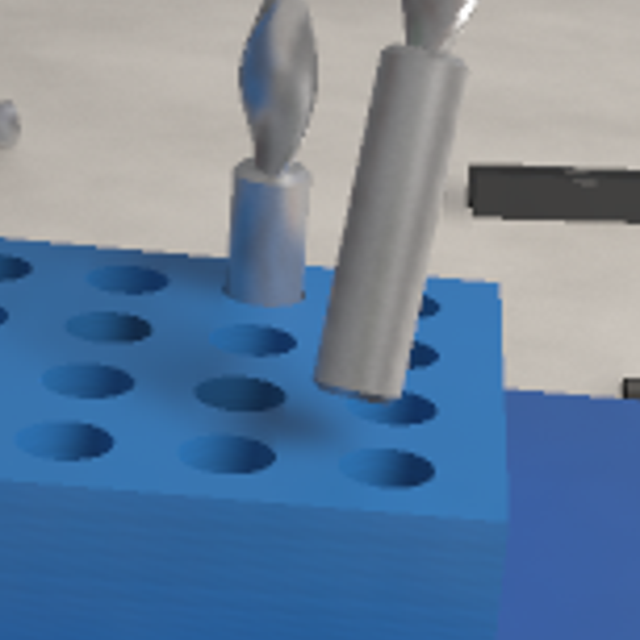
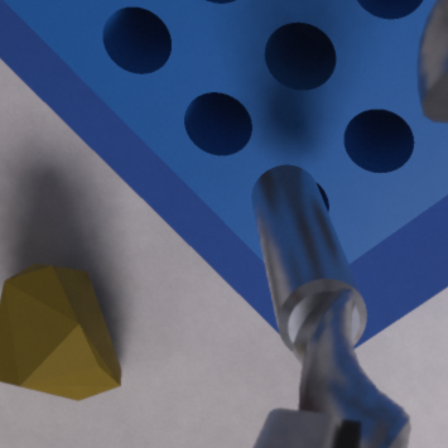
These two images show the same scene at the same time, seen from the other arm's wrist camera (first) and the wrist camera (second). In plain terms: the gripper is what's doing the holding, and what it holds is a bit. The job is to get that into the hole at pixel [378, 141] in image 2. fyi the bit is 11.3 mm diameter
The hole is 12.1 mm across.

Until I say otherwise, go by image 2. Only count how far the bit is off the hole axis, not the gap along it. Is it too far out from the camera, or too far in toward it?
Too far out from the camera, 11.3 mm.

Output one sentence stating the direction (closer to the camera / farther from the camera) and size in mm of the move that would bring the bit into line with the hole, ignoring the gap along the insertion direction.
Move it 11.3 mm closer to the camera.

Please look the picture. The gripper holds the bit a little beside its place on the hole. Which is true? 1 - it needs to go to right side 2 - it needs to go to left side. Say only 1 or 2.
1

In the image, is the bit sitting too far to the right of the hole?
No

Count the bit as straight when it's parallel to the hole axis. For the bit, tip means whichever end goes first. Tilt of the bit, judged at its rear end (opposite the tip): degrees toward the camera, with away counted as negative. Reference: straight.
12°

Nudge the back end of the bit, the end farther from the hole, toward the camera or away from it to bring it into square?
Away from it

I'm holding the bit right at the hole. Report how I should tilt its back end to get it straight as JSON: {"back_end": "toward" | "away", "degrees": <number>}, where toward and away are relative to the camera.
{"back_end": "away", "degrees": 12}

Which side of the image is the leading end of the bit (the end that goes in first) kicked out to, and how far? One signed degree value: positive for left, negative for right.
15°
